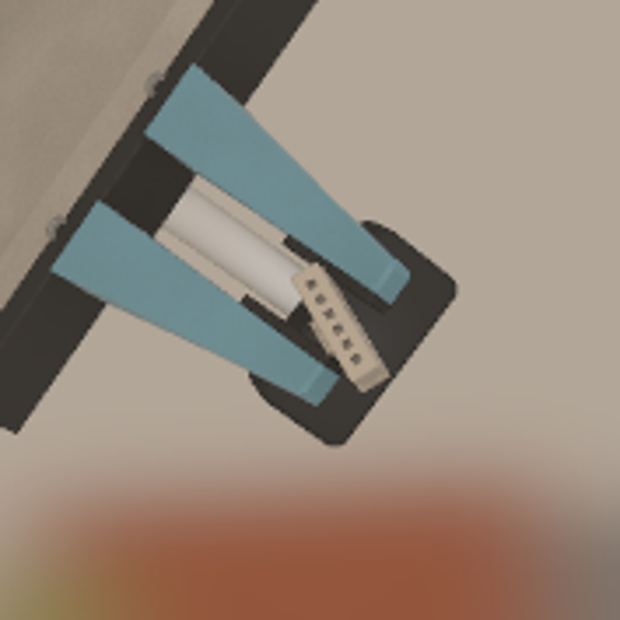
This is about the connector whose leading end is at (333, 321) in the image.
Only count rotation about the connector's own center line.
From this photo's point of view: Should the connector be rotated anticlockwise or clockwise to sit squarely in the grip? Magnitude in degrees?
23 degrees anticlockwise
